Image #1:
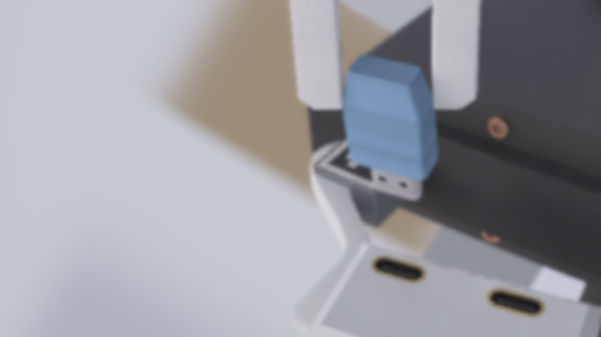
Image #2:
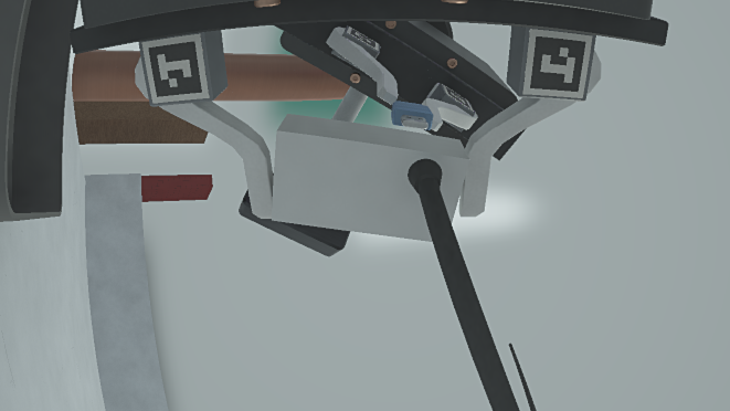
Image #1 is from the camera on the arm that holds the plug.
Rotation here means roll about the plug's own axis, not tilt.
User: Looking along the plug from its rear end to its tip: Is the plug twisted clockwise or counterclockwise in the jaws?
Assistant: clockwise
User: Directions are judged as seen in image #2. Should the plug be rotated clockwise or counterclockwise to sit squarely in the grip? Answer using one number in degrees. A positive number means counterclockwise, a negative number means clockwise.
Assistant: -24
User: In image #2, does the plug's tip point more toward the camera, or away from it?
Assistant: toward
